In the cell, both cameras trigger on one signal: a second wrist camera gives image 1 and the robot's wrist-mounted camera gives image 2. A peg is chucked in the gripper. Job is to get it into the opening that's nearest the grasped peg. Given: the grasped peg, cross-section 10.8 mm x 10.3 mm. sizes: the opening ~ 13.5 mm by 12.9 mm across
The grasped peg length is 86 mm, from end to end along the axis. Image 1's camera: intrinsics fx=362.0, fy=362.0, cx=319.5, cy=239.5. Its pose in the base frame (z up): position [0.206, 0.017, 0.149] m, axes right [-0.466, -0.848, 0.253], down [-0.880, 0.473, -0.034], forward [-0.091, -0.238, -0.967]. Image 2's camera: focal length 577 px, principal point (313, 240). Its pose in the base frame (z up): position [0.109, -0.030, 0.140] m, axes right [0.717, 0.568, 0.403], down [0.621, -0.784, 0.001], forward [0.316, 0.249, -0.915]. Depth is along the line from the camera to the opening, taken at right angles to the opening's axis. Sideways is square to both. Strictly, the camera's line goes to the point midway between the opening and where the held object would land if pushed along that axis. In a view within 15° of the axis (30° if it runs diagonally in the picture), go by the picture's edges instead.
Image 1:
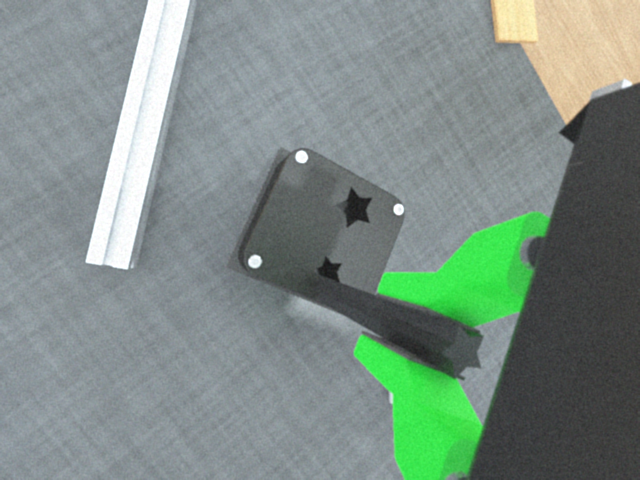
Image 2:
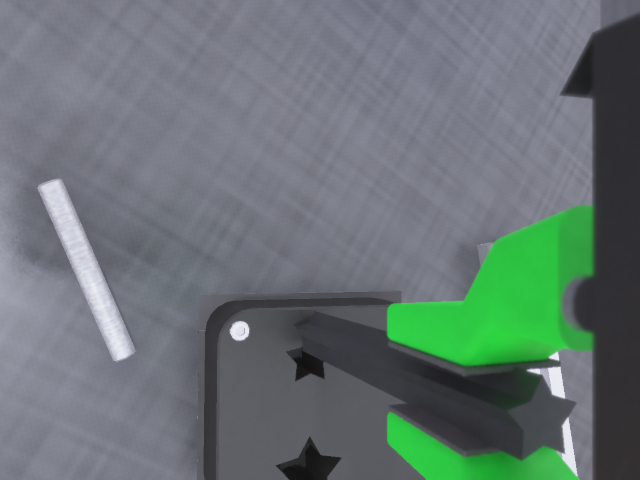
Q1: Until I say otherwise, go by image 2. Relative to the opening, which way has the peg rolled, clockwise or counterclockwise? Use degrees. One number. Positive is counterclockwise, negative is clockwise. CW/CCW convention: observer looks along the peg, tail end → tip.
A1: 1
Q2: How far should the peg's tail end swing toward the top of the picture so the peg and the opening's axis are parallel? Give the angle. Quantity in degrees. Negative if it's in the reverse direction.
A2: -1
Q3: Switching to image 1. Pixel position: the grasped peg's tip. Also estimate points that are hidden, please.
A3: (324, 288)
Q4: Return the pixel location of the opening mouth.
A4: (328, 271)
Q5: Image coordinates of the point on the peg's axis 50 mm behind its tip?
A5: (379, 314)
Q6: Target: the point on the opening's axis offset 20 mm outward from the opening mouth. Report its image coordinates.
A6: (347, 276)
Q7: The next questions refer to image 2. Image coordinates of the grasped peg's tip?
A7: (314, 332)
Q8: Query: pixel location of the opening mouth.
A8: (310, 358)
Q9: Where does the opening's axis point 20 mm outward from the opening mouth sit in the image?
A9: (337, 375)
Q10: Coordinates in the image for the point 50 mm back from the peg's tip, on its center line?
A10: (405, 367)
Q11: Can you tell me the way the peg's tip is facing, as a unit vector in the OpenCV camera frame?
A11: [-0.33, 0.02, 0.94]
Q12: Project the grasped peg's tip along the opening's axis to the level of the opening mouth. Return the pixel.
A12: (310, 330)
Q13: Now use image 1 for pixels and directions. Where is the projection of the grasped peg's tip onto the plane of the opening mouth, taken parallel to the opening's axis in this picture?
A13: (322, 288)
